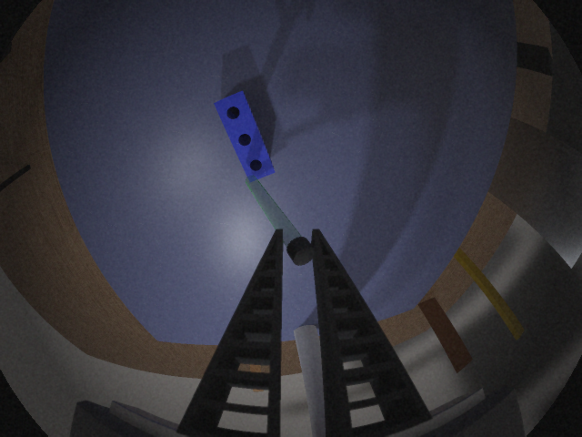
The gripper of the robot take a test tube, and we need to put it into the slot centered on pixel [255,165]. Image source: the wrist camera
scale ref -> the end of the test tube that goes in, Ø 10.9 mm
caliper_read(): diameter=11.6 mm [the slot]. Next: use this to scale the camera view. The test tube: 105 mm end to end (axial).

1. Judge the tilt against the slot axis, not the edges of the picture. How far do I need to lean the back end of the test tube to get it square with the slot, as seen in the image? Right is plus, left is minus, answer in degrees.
-14°

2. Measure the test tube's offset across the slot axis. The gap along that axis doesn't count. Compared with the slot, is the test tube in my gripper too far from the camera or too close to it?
It's too far from the camera.

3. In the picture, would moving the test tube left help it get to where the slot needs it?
No

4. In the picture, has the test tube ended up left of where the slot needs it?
Yes

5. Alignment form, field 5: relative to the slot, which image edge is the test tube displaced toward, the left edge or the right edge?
Left edge
